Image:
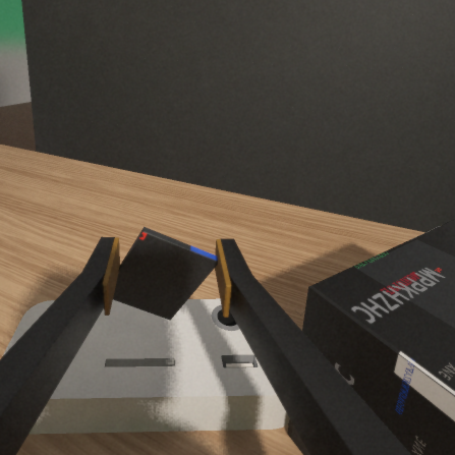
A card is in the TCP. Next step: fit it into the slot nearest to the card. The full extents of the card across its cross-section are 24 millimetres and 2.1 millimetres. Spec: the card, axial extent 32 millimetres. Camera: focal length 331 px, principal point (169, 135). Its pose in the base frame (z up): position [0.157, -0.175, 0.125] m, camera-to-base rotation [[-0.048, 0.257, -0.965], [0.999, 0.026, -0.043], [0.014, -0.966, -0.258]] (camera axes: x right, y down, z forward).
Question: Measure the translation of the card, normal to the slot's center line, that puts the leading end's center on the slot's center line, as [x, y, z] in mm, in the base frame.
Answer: [-3.8, 0.1, 0.0]
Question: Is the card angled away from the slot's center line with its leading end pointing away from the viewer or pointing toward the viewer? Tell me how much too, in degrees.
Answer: Away, 18°
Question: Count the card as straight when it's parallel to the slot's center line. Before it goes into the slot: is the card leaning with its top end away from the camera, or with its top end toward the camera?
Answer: toward
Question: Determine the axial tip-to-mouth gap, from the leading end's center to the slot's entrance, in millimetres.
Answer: 28 mm
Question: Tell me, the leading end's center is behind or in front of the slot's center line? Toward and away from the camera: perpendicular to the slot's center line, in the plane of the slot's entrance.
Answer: In front
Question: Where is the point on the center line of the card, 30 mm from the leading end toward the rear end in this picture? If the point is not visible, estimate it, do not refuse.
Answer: (179, 248)
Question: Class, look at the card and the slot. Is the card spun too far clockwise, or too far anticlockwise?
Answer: clockwise
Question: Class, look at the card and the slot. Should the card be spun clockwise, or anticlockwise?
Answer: anticlockwise
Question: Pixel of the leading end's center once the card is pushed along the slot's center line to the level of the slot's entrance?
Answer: (138, 372)
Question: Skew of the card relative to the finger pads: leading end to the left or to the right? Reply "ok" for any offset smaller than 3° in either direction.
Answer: Left
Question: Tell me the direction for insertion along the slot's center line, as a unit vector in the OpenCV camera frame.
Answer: [-0.01, 0.97, 0.26]
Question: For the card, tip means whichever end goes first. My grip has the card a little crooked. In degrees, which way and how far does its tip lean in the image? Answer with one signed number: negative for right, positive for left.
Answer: 24°
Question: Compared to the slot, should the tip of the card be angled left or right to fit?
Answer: Right.
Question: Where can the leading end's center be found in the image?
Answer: (137, 305)
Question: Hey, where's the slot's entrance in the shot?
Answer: (140, 362)
